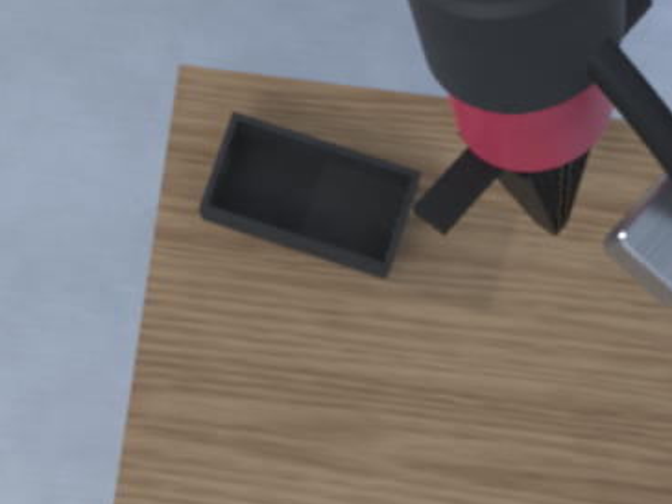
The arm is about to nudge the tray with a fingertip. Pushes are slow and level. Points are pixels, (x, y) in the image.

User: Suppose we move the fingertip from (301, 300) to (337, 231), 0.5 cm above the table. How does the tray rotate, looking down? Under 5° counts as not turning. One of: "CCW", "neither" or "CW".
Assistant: CCW
